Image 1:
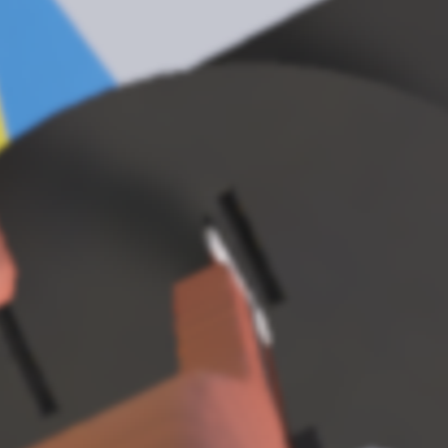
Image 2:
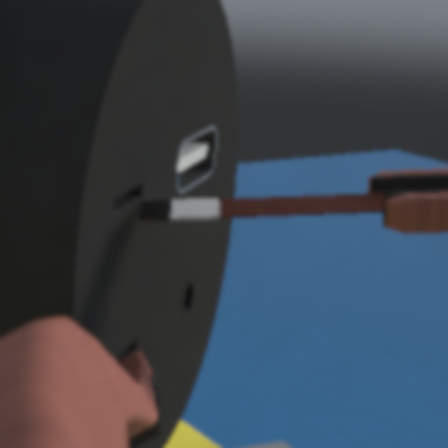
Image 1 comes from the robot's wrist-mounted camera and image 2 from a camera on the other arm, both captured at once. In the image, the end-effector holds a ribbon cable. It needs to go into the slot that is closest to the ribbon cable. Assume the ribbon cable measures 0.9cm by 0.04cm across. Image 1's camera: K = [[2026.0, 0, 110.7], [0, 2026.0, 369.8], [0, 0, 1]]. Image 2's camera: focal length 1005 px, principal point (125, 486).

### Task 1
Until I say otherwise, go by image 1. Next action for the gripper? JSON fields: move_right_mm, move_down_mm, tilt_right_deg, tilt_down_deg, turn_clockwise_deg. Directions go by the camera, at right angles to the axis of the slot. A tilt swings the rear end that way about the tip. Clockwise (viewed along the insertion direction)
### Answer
{"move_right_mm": 1.1, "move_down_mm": -1.1, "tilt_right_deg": -12, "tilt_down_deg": -13, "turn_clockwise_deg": 2}
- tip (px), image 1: (232, 261)
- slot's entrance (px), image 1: (248, 247)
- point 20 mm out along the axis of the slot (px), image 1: (208, 258)
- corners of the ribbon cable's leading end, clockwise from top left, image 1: (203, 216), (207, 213), (260, 305), (255, 308)
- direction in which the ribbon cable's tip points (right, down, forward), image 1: [0.00, -0.33, 0.95]
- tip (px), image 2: (140, 211)
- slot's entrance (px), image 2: (128, 198)
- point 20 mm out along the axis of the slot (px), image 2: (282, 217)
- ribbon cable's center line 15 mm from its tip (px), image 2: (258, 206)
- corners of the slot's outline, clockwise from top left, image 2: (114, 201), (142, 185), (142, 196), (114, 213)
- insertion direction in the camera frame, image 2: [-0.93, -0.20, 0.30]
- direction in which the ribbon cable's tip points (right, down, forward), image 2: [-1.00, 0.01, 0.08]
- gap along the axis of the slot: 1.5 mm
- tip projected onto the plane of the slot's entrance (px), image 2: (129, 209)
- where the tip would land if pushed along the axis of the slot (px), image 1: (234, 260)
